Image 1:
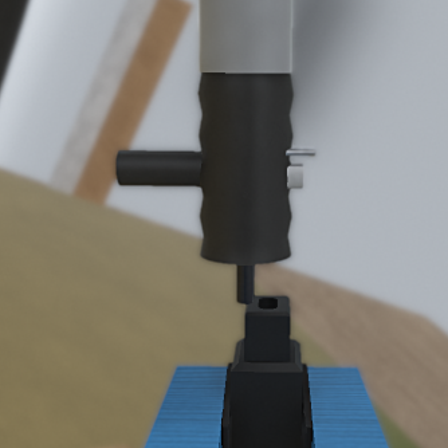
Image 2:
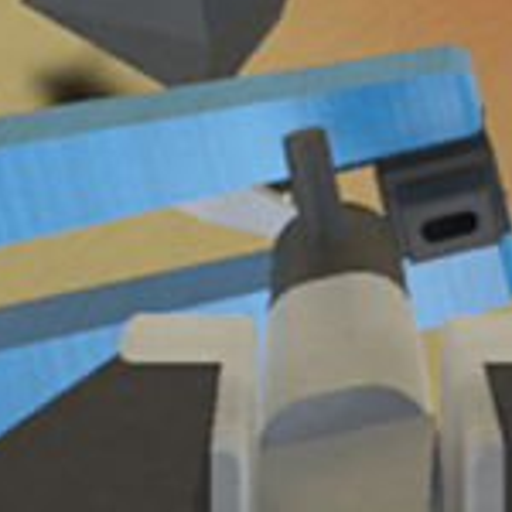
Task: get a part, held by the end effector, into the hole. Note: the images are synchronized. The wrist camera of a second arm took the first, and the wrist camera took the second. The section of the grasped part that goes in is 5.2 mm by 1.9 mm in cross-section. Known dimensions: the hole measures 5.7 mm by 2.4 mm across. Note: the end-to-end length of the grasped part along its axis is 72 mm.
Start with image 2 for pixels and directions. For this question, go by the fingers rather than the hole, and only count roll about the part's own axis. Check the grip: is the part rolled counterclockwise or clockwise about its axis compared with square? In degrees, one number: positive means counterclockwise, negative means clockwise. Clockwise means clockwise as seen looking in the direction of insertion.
12

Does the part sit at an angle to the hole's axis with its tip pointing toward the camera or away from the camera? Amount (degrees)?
0°

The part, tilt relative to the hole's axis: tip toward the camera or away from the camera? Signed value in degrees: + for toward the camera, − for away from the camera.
0
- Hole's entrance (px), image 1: (268, 303)
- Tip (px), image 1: (245, 298)
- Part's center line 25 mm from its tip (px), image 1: (246, 67)
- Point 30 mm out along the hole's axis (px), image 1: (270, 51)
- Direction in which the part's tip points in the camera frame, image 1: [-0.01, 0.96, 0.28]
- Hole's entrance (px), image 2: (450, 226)
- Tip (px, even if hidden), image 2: (335, 240)
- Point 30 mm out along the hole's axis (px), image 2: (482, 345)
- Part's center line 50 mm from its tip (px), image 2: (348, 484)
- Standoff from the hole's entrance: 3 mm
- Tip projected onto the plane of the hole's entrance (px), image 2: (334, 229)
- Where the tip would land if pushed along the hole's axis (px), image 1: (245, 326)
